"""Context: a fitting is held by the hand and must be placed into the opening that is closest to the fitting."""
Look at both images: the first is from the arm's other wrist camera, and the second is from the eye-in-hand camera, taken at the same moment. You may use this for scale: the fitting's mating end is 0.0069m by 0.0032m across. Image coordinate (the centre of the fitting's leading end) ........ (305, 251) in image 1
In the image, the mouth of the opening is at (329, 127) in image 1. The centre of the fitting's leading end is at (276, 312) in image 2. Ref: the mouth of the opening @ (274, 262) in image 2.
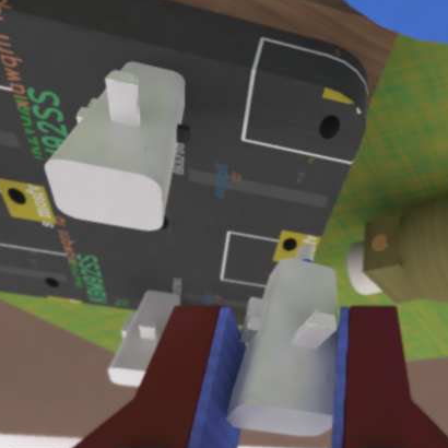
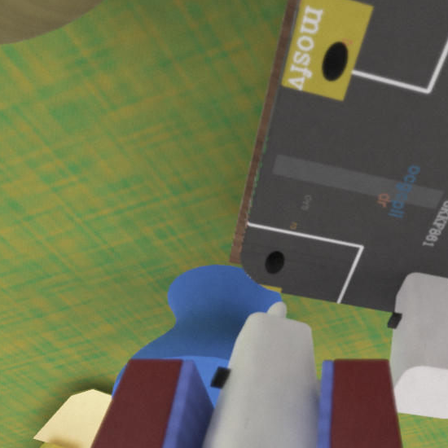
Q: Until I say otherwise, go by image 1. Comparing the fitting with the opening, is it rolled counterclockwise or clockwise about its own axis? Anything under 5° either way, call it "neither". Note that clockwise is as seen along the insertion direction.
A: Clockwise
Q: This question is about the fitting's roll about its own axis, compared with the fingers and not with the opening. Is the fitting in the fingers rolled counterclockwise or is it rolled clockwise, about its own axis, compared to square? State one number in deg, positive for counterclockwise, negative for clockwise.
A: -25
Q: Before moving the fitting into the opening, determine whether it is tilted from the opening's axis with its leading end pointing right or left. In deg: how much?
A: 0°
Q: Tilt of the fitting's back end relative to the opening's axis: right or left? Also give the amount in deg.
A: 0°
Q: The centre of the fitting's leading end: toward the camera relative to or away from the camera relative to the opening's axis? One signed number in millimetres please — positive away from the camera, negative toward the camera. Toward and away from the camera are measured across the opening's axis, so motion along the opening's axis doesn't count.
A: +13
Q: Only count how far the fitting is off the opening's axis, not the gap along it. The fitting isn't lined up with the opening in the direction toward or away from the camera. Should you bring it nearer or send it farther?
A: Nearer
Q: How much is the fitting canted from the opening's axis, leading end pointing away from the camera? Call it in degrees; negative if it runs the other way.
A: 0
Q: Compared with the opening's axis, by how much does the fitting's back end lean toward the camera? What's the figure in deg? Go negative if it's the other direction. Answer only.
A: 0
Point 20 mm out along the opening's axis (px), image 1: (319, 203)
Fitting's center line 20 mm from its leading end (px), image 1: (291, 348)
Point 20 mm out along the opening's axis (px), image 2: (265, 336)
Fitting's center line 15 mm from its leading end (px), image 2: (268, 385)
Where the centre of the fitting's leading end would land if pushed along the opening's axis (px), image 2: (286, 223)
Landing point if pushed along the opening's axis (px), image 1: (317, 162)
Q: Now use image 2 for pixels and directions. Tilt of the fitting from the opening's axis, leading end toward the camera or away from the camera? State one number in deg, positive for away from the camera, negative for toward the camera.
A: 0
